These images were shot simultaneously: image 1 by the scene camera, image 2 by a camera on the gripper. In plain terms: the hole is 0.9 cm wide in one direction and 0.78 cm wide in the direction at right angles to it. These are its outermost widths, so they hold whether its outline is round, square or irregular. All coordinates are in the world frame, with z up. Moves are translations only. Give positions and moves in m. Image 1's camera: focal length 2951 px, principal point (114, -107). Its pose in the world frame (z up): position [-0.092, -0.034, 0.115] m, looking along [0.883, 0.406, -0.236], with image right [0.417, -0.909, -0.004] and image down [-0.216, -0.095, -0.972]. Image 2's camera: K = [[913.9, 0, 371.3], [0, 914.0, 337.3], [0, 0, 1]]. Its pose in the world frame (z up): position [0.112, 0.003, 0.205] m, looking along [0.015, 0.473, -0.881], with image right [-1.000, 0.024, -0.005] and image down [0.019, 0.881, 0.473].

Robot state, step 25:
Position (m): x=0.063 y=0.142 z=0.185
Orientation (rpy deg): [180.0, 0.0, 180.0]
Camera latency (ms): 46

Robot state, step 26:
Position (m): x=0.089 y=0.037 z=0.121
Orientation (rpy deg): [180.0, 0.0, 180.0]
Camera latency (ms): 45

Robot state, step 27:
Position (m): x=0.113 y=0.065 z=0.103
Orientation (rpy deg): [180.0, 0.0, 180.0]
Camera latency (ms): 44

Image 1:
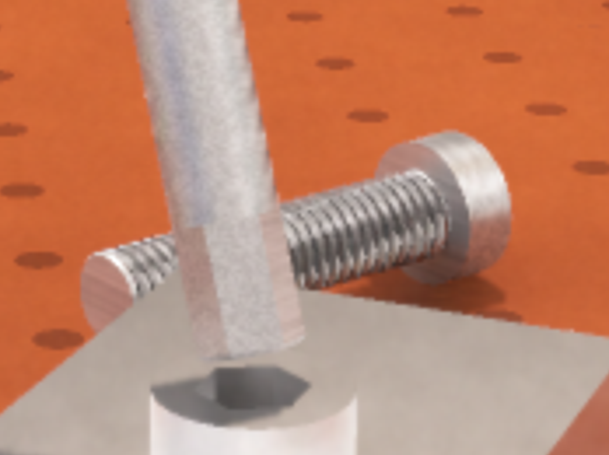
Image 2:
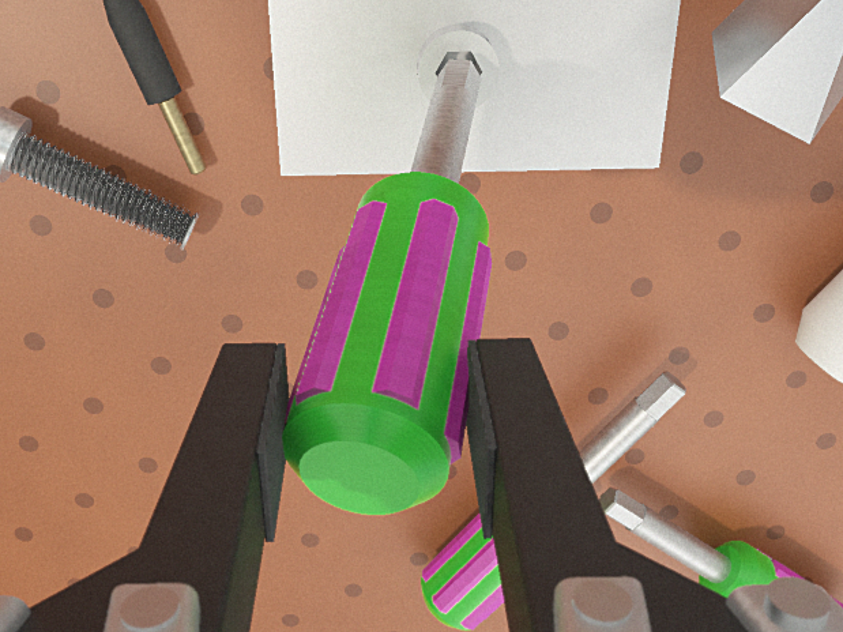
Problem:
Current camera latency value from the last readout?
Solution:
44 ms
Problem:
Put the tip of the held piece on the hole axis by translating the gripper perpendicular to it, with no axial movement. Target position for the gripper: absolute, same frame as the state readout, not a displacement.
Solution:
x=0.113 y=0.065 z=0.103
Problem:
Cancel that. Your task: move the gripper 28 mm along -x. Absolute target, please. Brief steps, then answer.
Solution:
Now at x=0.113 y=0.065 z=0.103
Move by x=-0.028 y=0.000 z=0.000
x: 0.113 - 0.028 = 0.085
y: 0.065 + 0.000 = 0.065
z: 0.103 + 0.000 = 0.103
Answer: x=0.085 y=0.065 z=0.103
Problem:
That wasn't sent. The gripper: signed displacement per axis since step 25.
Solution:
x=0.050 y=-0.077 z=-0.082
